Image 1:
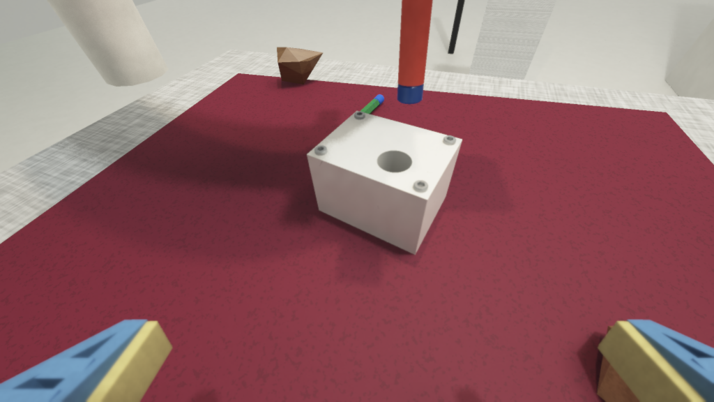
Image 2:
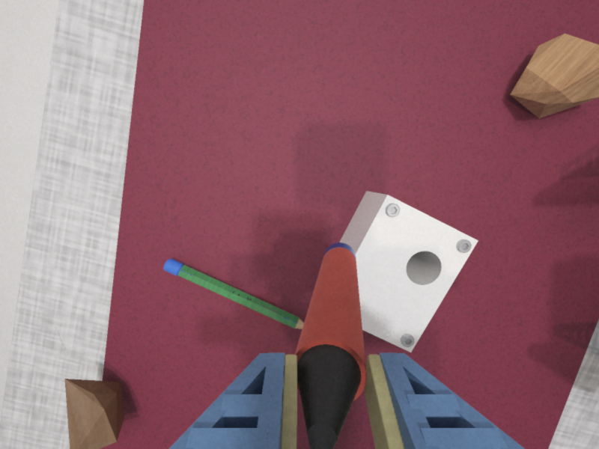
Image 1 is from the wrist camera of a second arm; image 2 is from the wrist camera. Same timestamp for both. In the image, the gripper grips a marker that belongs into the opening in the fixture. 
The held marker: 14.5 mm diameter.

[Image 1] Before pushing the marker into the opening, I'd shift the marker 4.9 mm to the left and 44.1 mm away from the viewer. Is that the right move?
No. That move goes the wrong way. Tilt the marker's back end 9.2° toward the viewer, pivoting on its leading end. Shift the marker 4.9 mm to the left and 44.1 mm toward the viewer. Then guide it straight in.
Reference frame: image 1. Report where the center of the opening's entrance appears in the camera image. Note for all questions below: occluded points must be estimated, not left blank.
[394, 161]
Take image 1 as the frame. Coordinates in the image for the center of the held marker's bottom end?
[409, 100]
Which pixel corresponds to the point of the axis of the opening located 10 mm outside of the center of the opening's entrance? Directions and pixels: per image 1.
[395, 144]
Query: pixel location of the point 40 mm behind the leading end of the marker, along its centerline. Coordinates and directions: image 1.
[415, 17]
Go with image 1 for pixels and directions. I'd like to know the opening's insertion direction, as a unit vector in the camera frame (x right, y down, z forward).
[0.04, 0.68, 0.73]
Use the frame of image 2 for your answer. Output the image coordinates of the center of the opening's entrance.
[423, 268]
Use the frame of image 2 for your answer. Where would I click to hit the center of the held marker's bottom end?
[339, 257]
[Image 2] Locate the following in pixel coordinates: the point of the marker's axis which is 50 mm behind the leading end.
[335, 304]
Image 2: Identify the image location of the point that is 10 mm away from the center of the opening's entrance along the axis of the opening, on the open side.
[432, 274]
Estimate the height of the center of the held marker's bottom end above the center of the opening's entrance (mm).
9.9 mm
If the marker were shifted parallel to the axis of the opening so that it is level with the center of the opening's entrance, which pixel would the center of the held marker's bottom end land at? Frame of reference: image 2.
[337, 251]
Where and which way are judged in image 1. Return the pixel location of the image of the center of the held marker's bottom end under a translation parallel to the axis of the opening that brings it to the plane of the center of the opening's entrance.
[407, 116]
